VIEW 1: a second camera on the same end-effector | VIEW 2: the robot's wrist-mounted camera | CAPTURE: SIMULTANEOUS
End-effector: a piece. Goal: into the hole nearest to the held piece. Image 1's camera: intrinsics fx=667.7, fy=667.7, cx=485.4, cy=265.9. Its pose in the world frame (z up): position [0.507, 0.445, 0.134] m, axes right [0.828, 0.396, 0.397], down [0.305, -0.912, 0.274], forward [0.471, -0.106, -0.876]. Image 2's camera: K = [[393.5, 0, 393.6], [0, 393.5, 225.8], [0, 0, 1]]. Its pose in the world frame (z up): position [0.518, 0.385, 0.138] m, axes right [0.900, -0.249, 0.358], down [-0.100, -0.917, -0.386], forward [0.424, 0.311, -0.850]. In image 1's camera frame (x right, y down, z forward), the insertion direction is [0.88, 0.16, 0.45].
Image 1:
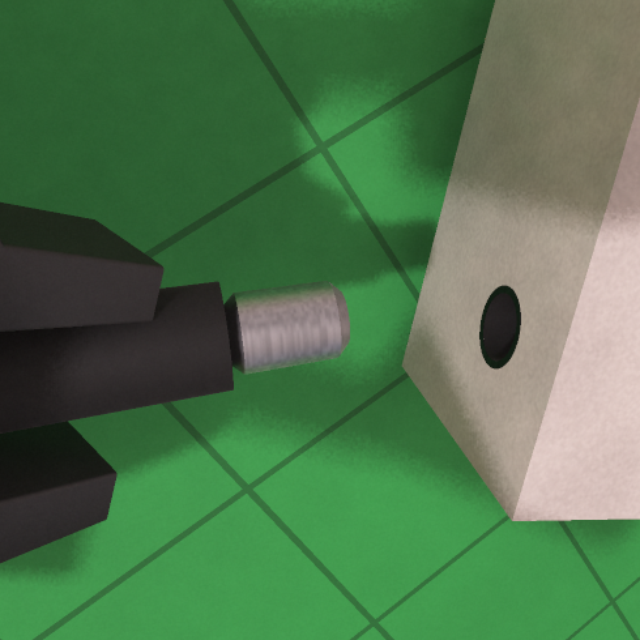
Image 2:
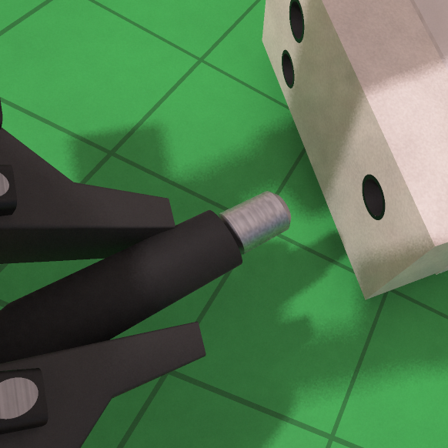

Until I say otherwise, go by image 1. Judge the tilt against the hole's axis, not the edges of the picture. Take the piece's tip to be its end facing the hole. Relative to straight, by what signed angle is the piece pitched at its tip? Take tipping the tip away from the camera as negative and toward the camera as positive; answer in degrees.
+3°
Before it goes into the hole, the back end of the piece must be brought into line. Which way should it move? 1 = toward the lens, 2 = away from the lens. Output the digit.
1
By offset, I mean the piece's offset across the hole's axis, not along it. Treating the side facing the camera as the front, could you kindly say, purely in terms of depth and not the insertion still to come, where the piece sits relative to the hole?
In front of it
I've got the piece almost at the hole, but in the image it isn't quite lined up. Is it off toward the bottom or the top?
bottom
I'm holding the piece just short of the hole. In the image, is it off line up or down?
down
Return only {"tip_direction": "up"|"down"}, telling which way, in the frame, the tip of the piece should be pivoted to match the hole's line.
{"tip_direction": "down"}
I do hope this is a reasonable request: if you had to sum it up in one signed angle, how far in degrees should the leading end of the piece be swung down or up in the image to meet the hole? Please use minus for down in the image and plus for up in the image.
-16°
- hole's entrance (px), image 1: [499, 326]
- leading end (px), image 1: [343, 317]
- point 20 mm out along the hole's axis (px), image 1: [373, 310]
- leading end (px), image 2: [282, 207]
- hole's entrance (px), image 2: [373, 197]
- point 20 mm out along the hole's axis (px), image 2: [302, 214]
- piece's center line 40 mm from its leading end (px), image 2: [83, 311]
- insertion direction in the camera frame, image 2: [0.85, -0.25, 0.47]
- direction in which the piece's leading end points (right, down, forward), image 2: [0.70, -0.47, 0.54]
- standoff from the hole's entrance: 25.7 mm
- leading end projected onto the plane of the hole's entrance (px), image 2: [379, 185]
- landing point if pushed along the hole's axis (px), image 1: [517, 339]
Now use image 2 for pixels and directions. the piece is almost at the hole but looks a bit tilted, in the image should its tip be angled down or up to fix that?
its tip should be angled down.
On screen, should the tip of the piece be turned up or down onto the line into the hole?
down
